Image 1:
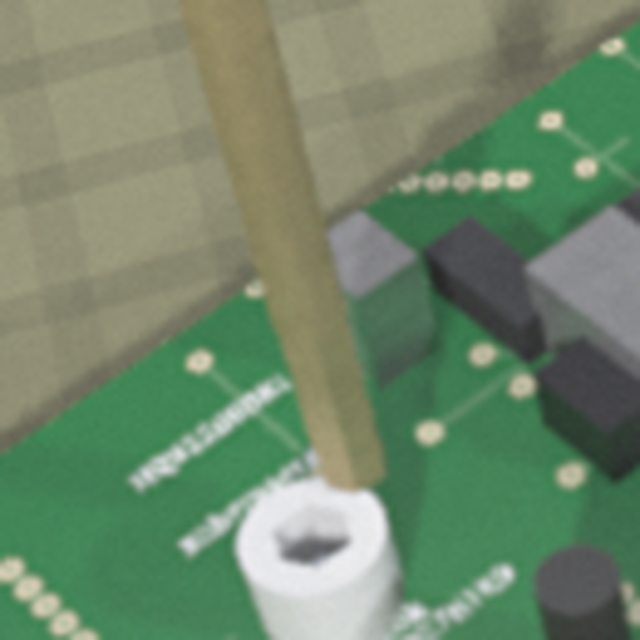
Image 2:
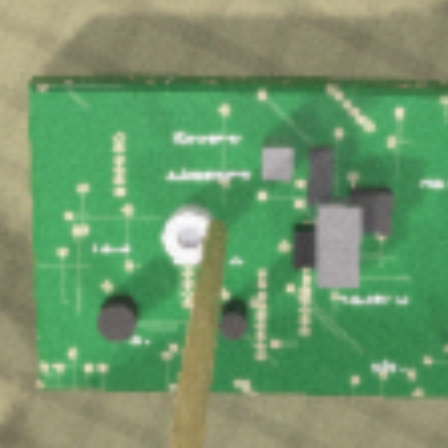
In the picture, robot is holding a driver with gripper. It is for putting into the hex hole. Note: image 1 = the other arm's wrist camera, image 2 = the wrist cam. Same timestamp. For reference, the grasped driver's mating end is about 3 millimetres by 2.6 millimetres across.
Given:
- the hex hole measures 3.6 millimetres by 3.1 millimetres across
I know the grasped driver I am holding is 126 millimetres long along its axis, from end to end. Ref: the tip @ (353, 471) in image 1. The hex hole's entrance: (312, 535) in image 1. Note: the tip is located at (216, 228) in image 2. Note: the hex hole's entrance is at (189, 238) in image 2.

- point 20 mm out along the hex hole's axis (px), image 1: (201, 201)
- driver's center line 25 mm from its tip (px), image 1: (231, 36)
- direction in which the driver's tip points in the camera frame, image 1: [0.04, 0.61, 0.79]
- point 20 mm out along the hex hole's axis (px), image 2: (178, 286)
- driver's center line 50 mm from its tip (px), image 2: (195, 377)
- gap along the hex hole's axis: 0.2 mm
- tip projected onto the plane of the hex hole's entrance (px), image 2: (216, 228)
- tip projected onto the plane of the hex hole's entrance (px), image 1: (354, 473)
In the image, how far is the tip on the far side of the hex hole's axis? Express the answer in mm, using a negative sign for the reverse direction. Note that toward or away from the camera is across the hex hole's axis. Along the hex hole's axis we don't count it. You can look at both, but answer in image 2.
-1.9
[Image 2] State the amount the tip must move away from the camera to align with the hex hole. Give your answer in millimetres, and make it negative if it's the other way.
+1.9
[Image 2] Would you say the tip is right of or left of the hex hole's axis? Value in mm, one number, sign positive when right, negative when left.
+3.0
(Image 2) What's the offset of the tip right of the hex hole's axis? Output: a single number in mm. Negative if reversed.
+3.0
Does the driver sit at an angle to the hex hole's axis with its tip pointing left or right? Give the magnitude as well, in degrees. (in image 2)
0°
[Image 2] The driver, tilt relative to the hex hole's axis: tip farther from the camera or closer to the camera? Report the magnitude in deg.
closer, 1°
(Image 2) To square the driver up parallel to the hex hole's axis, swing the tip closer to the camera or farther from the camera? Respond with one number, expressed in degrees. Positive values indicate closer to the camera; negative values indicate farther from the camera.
-1
